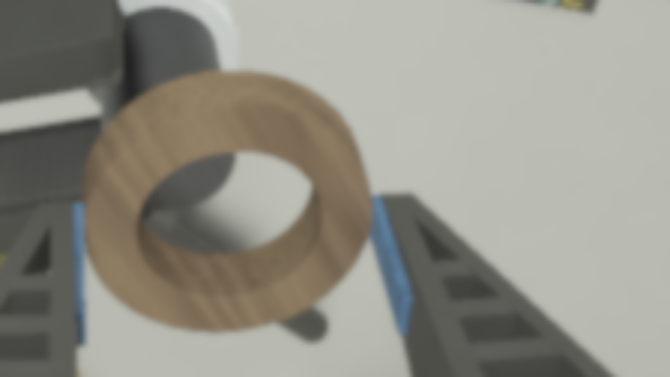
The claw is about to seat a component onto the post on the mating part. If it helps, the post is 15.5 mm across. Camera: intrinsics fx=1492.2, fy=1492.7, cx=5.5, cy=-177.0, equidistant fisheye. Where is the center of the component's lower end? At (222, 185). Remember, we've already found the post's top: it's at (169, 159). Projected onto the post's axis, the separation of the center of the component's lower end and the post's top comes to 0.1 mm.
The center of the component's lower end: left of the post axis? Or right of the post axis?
right

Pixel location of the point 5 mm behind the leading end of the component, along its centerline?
(227, 212)

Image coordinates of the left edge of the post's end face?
(103, 168)

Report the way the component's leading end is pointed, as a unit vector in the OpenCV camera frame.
[0.03, -0.40, 0.92]

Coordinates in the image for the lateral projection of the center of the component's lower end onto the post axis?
(169, 159)

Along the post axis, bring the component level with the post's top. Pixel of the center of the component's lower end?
(222, 185)

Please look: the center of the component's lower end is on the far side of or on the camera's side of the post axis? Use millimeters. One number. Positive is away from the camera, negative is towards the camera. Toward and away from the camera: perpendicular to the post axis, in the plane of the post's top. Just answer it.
5

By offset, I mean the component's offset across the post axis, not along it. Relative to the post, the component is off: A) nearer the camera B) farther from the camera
B

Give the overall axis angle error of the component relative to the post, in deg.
0°
